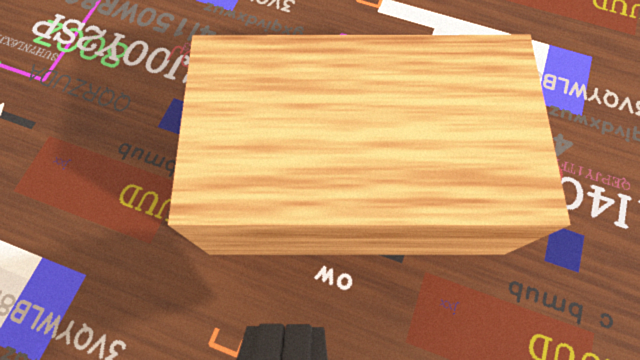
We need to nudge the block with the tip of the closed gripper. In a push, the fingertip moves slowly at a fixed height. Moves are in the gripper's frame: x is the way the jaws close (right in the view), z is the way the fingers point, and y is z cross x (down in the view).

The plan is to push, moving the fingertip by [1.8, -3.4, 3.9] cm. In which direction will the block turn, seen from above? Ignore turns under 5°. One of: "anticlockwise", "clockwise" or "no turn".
no turn

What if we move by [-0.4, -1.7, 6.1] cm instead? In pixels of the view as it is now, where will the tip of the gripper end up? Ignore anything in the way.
[288, 186]

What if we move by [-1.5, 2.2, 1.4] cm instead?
[248, 357]
